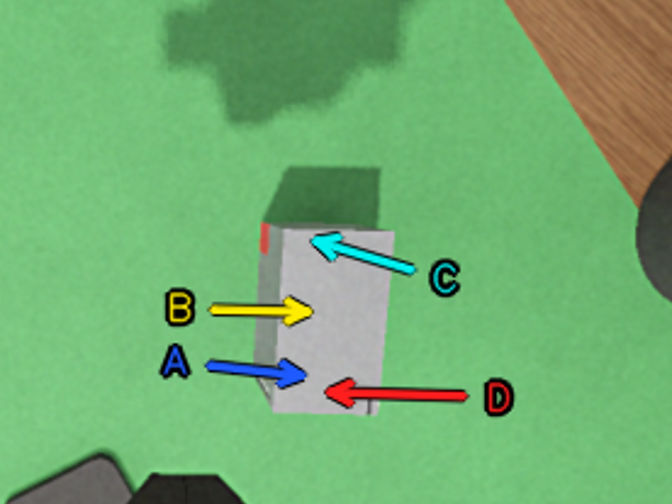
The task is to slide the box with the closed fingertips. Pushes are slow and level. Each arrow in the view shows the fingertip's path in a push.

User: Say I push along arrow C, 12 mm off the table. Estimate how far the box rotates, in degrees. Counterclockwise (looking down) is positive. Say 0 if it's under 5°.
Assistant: 43

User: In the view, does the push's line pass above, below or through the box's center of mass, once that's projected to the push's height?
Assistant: Above it

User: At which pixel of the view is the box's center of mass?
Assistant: (314, 311)

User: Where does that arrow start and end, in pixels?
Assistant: From (411, 269) to (316, 241)
